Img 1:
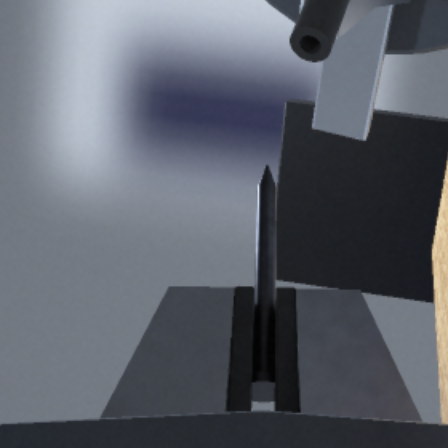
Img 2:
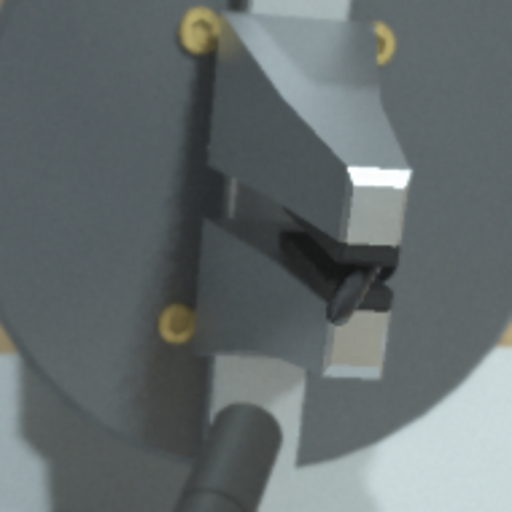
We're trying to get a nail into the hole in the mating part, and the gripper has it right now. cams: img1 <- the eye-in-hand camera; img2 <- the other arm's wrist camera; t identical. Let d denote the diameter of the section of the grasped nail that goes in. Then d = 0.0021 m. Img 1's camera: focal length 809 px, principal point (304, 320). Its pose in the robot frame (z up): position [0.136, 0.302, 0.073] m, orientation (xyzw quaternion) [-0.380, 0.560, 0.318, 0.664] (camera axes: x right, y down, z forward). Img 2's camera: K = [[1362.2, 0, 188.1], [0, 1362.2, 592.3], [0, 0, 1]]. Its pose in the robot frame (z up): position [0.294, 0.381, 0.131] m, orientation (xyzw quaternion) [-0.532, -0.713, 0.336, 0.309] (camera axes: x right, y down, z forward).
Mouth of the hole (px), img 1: (310, 44)
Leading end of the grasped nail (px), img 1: (267, 165)
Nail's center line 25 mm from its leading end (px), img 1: (263, 367)
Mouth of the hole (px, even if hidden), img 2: (246, 434)
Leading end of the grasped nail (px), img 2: (332, 321)
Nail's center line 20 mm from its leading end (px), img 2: (364, 273)
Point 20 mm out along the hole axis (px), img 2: (301, 299)
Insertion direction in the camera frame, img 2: [-0.25, 0.63, -0.74]
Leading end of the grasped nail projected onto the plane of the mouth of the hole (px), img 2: (290, 437)
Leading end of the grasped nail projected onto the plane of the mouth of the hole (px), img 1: (306, 64)
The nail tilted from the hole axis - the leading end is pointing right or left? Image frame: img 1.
Left
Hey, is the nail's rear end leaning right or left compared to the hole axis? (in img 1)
Right
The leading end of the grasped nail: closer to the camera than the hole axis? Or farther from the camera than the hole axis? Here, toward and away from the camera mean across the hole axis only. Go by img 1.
Farther
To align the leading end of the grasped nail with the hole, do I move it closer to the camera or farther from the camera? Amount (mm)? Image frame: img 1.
Closer, 3.1 mm
